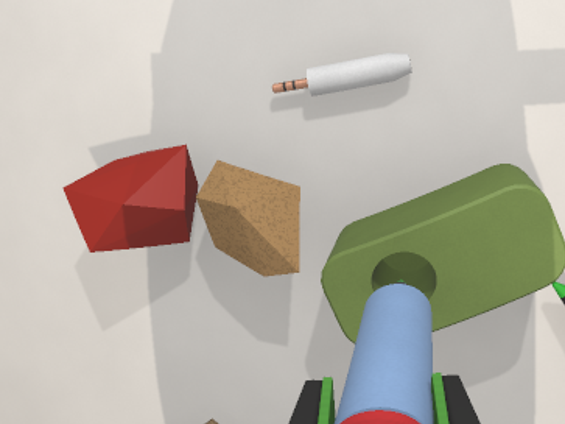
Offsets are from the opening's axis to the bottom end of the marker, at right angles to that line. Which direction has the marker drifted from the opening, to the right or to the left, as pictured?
It has drifted to the left.

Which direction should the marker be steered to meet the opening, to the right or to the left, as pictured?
It should be steered to the right.
